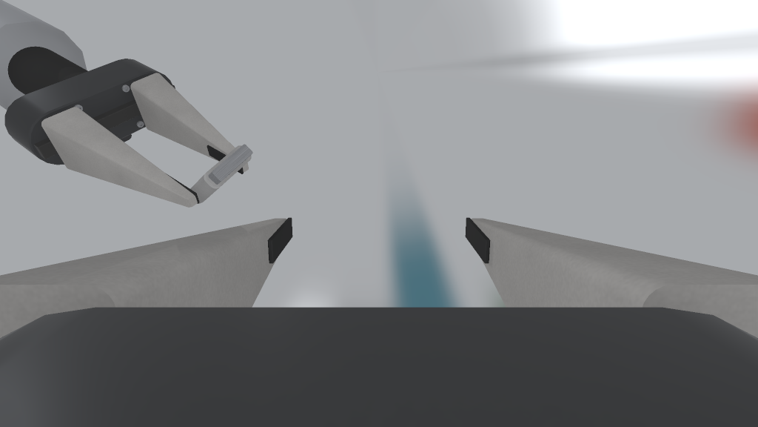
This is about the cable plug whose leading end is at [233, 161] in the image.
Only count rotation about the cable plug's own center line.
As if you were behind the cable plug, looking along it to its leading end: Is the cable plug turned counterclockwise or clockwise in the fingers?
Clockwise
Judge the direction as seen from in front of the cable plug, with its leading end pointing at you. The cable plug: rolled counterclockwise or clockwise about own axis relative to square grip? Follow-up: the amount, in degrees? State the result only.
Counterclockwise, 8°
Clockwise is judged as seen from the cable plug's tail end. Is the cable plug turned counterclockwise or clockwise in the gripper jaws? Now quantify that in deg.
Clockwise, 8°
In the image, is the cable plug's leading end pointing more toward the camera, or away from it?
Toward
